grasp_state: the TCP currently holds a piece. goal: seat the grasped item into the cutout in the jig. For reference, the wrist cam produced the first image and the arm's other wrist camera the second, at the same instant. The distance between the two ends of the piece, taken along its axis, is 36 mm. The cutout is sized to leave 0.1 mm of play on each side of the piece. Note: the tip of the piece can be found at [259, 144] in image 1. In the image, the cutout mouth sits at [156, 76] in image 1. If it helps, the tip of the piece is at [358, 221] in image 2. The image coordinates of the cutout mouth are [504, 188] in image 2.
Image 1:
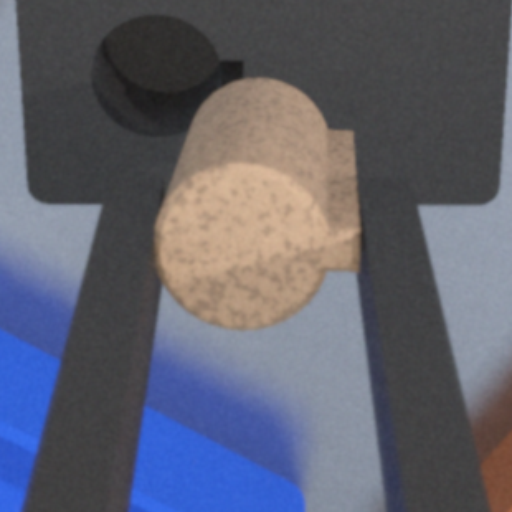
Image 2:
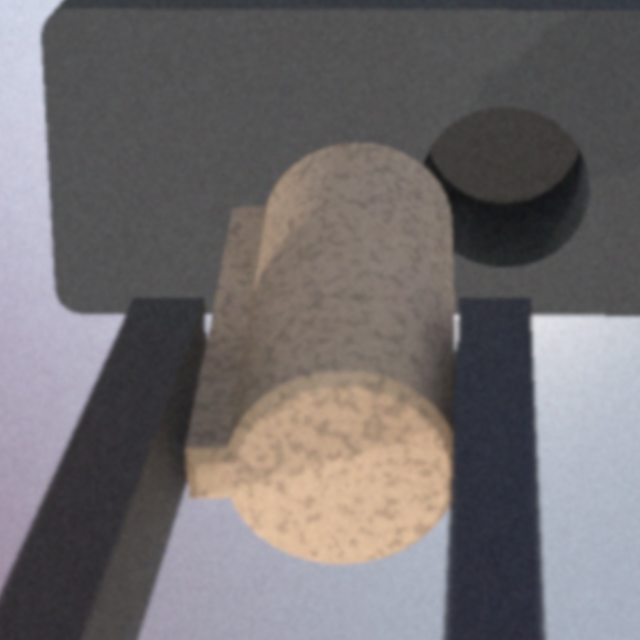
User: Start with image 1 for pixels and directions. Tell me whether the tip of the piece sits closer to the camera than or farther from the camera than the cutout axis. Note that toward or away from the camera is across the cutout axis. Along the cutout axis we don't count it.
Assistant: farther
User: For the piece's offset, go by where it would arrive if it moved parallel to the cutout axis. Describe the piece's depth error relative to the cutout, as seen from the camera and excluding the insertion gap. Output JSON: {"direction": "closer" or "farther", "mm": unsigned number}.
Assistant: {"direction": "farther", "mm": 1.5}
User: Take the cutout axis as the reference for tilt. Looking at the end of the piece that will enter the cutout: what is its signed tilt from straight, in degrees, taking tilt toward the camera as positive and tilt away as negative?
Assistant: -7°
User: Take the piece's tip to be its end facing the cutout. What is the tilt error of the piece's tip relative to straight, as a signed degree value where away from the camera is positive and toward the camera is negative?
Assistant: +7°
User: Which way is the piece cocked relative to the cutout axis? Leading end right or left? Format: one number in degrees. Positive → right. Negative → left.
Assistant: 3
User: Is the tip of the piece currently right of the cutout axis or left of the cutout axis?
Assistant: right
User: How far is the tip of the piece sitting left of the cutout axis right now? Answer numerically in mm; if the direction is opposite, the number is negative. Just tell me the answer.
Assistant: -14.5
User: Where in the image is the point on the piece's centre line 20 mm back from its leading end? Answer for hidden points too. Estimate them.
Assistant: [250, 197]
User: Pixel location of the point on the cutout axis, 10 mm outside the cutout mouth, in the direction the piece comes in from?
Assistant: [150, 104]
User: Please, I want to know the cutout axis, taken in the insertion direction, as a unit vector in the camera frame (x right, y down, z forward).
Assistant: [0.00, -0.33, 0.95]
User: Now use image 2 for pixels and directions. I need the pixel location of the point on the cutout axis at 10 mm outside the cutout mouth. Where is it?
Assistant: [505, 229]
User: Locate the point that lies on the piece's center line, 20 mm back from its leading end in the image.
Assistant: [350, 348]
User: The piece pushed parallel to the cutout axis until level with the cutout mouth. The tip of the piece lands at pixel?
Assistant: [370, 159]
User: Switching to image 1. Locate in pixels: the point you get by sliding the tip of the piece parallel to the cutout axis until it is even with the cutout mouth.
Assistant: [259, 98]
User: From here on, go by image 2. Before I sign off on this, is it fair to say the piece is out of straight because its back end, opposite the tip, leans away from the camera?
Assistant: Yes
